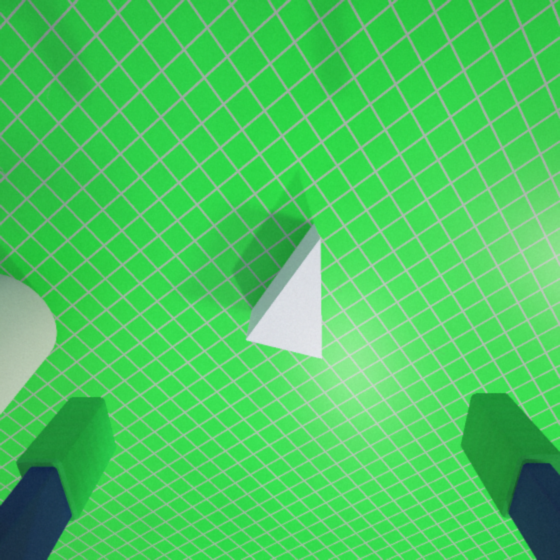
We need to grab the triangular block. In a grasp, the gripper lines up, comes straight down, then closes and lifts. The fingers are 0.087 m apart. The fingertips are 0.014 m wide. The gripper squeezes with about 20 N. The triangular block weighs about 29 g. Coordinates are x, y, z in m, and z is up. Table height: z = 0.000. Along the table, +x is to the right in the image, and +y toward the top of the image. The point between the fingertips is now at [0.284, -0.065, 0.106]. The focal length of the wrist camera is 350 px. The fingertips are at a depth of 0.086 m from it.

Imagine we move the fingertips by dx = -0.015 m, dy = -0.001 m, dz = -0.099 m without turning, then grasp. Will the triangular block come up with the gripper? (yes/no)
yes

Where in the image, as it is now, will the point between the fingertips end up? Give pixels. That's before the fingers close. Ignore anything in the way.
[256, 281]

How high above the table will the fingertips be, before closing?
0.007 m
